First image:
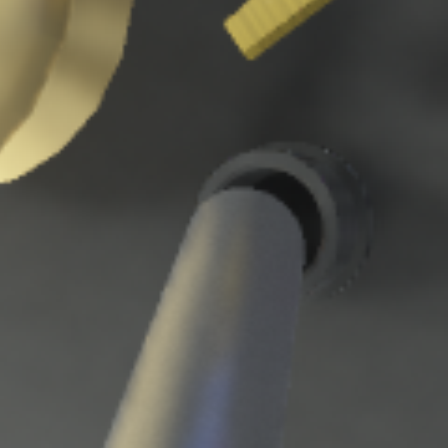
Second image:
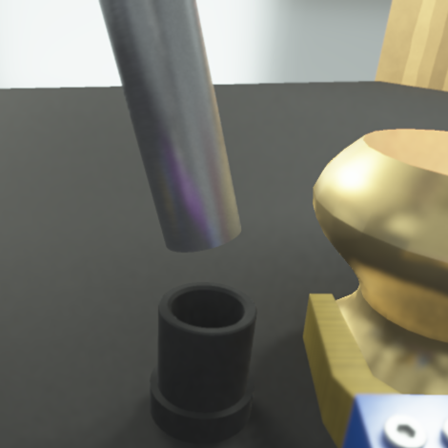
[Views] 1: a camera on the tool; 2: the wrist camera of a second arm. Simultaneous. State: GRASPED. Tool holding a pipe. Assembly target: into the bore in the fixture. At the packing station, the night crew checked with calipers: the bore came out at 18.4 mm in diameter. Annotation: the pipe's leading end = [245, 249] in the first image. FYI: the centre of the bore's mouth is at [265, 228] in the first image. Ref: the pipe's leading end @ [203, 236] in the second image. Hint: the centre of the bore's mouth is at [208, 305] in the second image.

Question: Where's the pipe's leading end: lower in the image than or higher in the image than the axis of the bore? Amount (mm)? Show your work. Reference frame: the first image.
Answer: Tip at [245, 249], bore at [265, 228]
Gap along the axis ≈ 17.7 mm
Pushed straight in, it lands at [266, 245]
Its miss has a component of 17.2 px toward the bottom of the picture
Scale that way ≈ 6.44 px/mm
Offset = 17.2 / 6.44 = 2.7 mm
So: lower, 2.7 mm

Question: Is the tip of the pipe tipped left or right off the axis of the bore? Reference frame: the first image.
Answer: left

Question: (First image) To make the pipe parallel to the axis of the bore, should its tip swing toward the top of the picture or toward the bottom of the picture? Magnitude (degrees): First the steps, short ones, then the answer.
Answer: Tip at [245, 249]
50 mm back along its center line: [213, 378]
If it were straight, that would be at [157, 263]
The difference has a component of 115.5 px toward the bottom of the picture
At about 8.85 px/mm, that's 115.5 / 8.85 = 13.1 mm
Its tail end leans asin(13.1 / 50) = 15° that way, so its tip points toward the top of the picture
So: down, 15°
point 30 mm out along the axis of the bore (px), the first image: [226, 232]
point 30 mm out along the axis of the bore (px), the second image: [217, 187]
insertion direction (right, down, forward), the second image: [-0.08, 0.87, 0.49]
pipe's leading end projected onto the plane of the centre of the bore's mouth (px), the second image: [199, 301]
